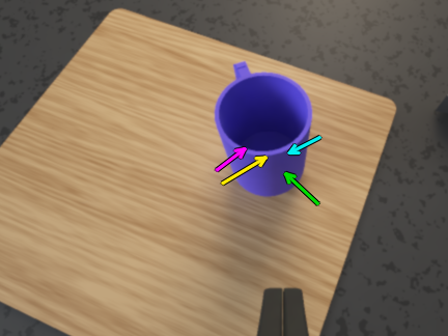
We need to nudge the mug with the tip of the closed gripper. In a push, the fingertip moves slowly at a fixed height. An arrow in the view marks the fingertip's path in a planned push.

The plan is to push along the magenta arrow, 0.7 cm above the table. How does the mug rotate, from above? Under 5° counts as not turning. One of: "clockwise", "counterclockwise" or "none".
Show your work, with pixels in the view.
The push goes from [217, 169] to [244, 149].
In the view, it goes mostly right.
The center of mass is at [264, 139]. Projected to the push's height, it's at [266, 154].
The push's line passes above the center of mass.
Pushing right, above the center of mass, turns it clockwise.
Answer: clockwise
